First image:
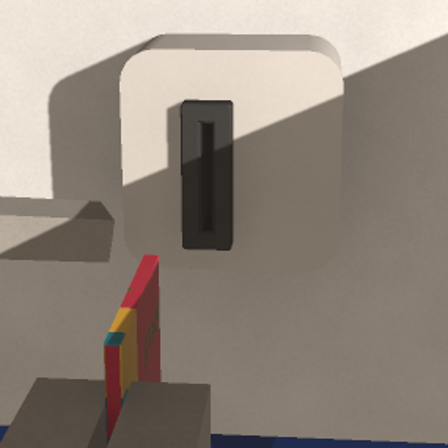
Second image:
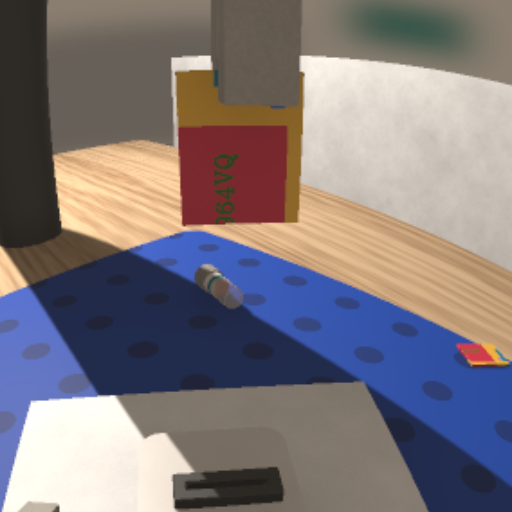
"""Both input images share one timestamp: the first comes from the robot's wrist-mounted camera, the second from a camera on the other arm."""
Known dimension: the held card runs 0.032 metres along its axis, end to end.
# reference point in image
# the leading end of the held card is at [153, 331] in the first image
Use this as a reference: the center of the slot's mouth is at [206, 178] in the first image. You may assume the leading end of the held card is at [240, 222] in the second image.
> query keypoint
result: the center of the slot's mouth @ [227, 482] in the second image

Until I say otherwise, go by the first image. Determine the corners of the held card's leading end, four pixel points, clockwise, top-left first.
[144, 254], [158, 254], [161, 405], [147, 404]

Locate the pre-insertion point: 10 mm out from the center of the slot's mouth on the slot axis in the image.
[201, 191]

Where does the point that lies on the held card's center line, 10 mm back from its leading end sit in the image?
[142, 359]

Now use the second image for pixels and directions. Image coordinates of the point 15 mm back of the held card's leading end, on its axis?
[240, 152]

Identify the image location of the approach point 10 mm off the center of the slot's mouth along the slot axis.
[228, 459]

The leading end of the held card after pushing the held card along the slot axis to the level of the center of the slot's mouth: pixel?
[232, 482]

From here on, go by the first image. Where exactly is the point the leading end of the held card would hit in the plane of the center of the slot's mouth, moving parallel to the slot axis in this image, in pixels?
[206, 184]

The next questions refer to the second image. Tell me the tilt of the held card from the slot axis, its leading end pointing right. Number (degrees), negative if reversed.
0.7

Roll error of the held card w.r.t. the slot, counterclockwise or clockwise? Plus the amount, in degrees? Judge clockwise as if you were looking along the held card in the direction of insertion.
0.0°

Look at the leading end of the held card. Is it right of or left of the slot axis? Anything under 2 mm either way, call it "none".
none

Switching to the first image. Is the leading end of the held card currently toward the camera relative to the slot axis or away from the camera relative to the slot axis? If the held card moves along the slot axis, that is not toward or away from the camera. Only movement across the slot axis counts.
Away

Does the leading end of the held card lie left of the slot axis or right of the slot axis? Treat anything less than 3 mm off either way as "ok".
ok
